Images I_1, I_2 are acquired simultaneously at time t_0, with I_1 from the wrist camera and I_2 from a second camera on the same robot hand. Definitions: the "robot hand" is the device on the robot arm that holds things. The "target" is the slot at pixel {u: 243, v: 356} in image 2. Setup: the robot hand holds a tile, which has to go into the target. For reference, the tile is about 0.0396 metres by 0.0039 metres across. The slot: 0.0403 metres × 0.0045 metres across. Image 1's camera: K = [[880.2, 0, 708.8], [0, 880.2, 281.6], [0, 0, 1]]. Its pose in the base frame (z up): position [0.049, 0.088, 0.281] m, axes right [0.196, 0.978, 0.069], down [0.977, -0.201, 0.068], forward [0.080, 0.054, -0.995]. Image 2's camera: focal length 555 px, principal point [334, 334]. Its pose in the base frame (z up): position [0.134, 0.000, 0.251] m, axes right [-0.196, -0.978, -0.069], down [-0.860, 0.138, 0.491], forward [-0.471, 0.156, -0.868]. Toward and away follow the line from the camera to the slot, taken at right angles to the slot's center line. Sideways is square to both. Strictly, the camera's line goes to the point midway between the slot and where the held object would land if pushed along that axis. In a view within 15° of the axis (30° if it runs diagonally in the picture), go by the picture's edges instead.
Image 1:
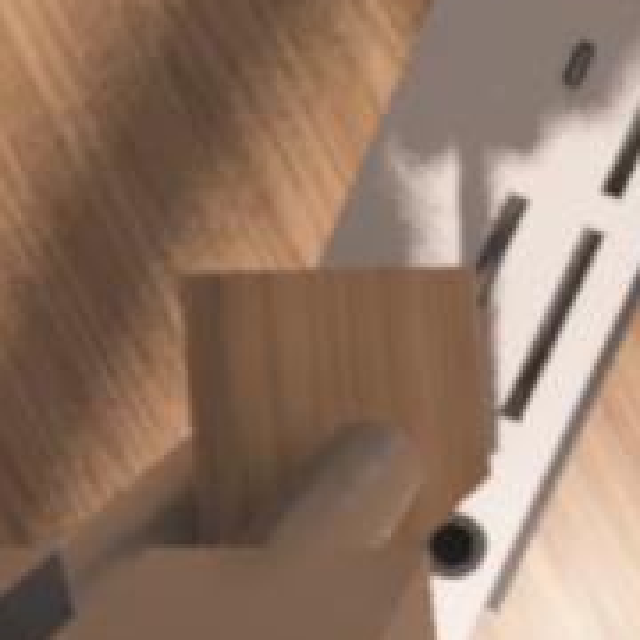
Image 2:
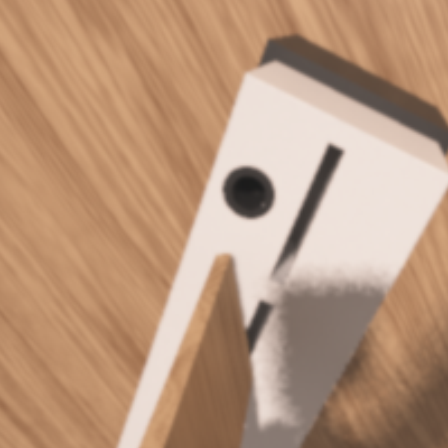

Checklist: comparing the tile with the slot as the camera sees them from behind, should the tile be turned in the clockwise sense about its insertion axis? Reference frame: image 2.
Yes
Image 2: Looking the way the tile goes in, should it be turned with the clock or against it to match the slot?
With it
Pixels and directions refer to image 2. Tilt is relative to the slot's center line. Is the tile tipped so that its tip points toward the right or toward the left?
Its tip points toward the left.
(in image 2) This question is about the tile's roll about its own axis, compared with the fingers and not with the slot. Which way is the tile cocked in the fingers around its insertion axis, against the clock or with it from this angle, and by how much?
Against the clock, 4.1°
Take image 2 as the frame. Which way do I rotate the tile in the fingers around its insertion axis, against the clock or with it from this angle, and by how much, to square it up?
With the clock, 4.1°
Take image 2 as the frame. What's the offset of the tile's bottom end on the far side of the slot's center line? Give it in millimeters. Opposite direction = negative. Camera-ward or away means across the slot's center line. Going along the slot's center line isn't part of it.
-13.3
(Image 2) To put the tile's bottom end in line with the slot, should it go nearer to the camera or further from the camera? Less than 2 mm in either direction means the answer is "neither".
further
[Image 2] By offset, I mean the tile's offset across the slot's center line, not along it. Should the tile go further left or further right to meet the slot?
right
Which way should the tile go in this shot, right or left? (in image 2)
It should go right.
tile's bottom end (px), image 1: [474, 371]
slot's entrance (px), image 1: [476, 291]
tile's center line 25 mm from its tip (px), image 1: [429, 391]
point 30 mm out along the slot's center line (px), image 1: [439, 306]
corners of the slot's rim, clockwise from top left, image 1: [509, 189], [531, 199], [444, 392], [422, 382]
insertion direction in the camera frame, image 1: [-0.07, -0.07, 1.00]
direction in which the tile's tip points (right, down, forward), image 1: [0.02, -0.03, 1.00]
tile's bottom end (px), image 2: [236, 318]
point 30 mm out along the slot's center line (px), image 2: [217, 418]
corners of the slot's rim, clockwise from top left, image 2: [259, 299], [274, 305], [228, 407], [214, 401]
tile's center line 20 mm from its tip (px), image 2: [225, 358]
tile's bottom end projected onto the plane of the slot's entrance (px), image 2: [239, 312]
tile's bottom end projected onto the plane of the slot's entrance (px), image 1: [477, 368]
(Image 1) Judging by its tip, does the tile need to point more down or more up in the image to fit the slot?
up
